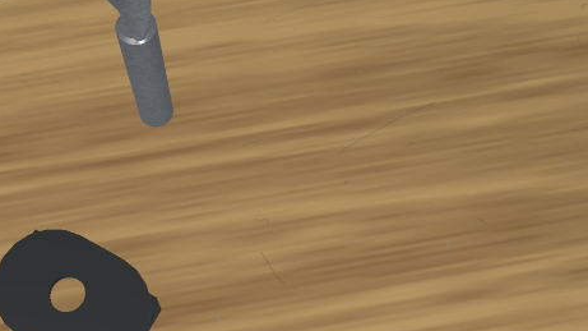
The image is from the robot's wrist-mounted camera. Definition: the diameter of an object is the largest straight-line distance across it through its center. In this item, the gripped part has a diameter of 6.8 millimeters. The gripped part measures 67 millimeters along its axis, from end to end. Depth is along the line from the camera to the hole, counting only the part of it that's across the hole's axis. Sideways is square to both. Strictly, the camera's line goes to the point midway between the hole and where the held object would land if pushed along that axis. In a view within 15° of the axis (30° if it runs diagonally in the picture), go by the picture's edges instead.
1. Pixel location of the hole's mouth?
(66, 293)
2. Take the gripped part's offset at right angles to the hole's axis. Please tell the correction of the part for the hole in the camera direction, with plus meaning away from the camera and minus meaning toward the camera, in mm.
-19.9 mm
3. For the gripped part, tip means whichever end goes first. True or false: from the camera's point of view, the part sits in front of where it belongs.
False
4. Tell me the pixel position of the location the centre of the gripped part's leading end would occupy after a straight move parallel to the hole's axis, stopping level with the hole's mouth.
(164, 157)
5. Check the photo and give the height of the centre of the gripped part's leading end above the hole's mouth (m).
0.0237
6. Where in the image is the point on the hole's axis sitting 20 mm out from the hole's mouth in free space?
(46, 272)
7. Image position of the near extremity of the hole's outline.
(73, 310)
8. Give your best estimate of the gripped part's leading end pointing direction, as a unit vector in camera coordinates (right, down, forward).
[0.03, 0.32, 0.95]
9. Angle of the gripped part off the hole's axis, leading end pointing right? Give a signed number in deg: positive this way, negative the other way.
1
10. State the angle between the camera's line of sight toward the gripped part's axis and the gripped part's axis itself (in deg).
29
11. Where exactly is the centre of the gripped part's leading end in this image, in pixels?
(156, 113)
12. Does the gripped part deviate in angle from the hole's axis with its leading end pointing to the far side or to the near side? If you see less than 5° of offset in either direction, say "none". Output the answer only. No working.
none
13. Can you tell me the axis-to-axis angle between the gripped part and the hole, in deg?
4
